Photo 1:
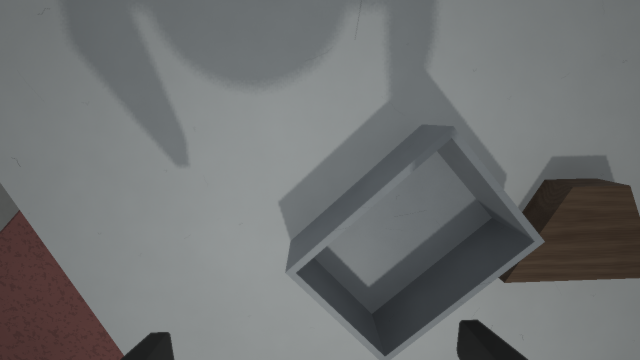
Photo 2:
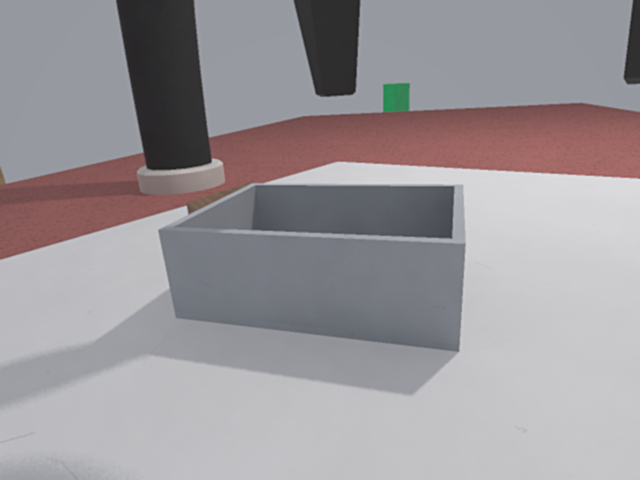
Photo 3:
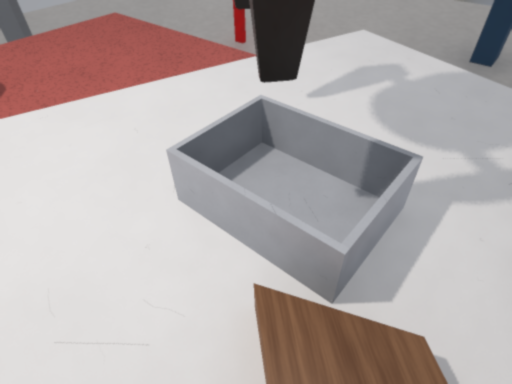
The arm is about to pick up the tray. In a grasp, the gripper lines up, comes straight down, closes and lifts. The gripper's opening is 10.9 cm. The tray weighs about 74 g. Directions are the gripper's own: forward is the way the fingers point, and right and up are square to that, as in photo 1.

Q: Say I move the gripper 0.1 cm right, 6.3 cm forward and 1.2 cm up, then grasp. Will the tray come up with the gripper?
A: Yes.

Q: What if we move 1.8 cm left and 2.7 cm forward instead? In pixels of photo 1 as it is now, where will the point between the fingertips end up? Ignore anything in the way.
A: (278, 297)

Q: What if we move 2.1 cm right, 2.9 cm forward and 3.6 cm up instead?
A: (360, 222)

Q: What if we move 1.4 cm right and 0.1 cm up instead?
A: (354, 337)

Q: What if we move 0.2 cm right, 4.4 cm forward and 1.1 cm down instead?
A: (318, 294)

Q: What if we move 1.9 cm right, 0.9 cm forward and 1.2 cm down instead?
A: (361, 347)
